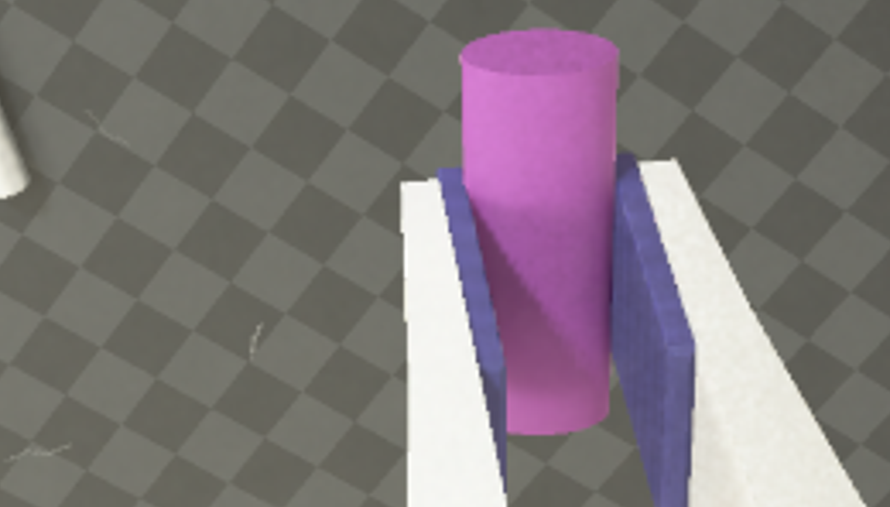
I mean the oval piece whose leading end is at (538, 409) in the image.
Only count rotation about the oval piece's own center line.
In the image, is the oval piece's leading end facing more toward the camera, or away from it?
Away
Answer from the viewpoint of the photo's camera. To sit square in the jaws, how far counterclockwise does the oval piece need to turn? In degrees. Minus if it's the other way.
7
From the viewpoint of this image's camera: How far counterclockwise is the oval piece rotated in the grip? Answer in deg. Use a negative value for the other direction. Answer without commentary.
-7
